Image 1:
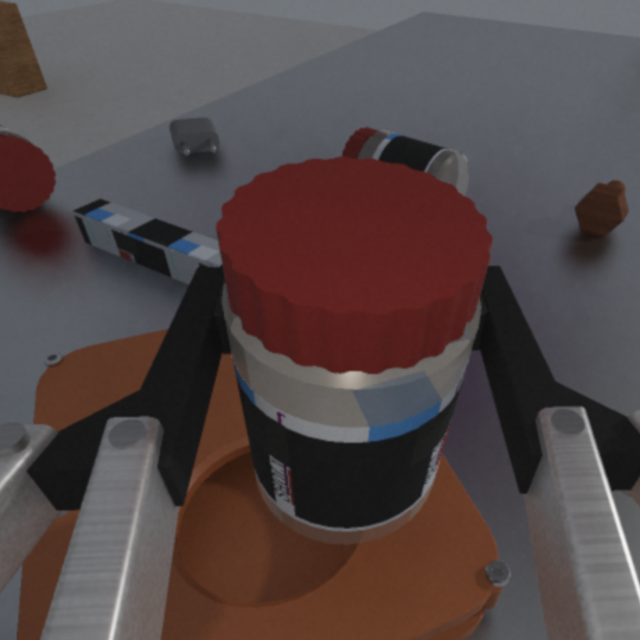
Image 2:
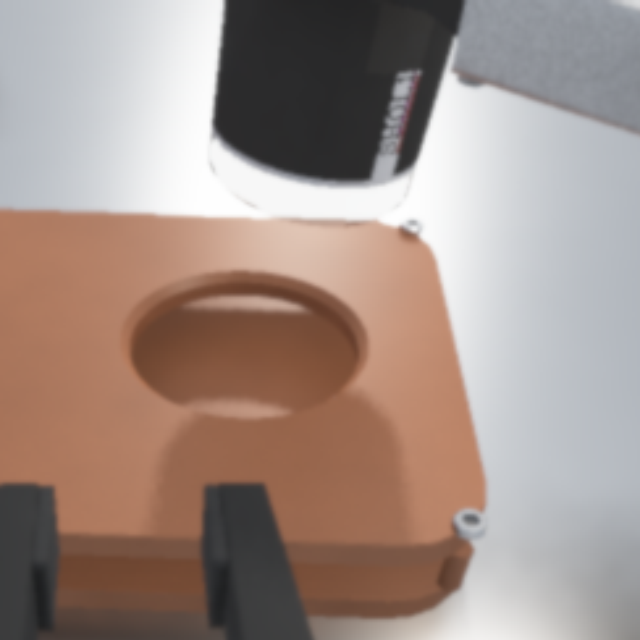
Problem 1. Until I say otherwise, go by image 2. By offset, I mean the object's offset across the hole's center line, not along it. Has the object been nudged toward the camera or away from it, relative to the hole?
Away from it
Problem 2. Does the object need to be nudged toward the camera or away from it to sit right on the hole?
Toward it
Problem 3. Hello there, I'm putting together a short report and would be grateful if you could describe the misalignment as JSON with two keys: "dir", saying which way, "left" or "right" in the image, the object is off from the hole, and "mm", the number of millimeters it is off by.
{"dir": "right", "mm": 11.5}
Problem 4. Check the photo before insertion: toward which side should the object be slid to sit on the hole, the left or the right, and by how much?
The left, 11.5 mm
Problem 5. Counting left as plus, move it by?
11.5 mm
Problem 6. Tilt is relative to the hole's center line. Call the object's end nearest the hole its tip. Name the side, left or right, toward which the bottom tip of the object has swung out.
left
